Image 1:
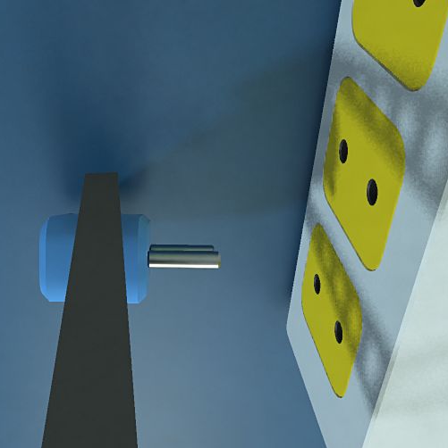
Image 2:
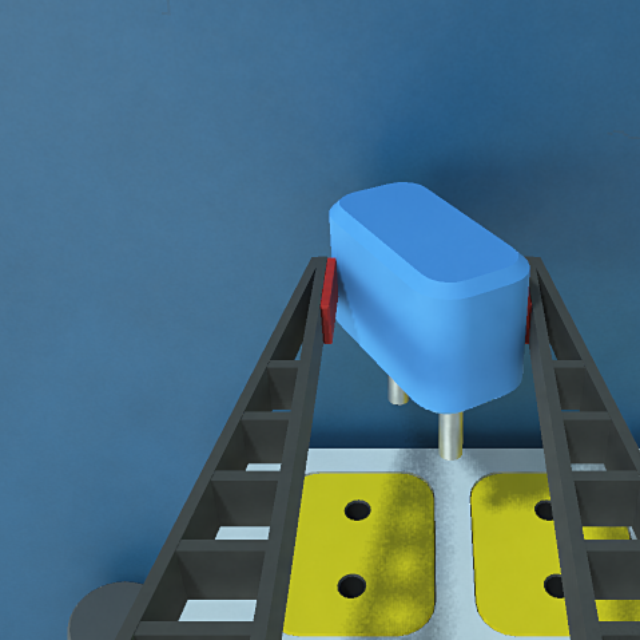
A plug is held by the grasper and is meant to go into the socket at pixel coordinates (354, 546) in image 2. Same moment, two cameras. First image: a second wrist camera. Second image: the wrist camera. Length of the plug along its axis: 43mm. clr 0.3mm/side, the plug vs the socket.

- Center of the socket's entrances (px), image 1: (327, 307)
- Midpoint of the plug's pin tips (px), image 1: (216, 256)
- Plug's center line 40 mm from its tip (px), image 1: (63, 253)
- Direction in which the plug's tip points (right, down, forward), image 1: [1.00, 0.01, -0.10]
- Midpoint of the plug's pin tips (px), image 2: (423, 426)
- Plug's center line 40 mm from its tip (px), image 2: (424, 240)
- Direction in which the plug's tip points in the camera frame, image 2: [0.00, 0.86, 0.51]
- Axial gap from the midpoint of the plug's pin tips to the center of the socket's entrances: 29.0 mm
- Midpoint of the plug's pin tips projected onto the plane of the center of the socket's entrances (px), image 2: (423, 526)
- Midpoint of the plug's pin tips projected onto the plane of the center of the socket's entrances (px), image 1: (330, 252)
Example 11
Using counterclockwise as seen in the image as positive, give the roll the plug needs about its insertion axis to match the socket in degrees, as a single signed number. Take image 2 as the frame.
-31
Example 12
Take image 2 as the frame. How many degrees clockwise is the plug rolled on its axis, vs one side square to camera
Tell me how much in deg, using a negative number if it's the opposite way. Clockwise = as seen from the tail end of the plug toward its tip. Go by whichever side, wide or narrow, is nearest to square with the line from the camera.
-31
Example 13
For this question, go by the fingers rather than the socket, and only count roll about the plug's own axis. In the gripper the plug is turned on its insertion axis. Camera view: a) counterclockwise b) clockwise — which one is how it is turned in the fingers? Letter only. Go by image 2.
a
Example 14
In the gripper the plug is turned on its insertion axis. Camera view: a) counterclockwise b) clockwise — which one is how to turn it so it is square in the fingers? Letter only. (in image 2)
b
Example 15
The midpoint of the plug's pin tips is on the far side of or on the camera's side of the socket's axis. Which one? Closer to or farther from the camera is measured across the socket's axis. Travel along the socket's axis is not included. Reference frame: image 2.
Far side
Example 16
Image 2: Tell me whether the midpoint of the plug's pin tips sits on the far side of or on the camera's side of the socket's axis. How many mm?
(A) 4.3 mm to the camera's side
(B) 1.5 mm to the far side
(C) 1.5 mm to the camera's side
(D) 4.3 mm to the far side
D
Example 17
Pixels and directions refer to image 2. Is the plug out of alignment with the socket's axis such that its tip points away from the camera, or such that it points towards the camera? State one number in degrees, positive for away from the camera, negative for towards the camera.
-5
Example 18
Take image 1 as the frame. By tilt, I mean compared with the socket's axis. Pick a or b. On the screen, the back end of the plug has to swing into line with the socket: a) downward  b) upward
a
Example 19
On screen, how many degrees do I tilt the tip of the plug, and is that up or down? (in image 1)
3°, up
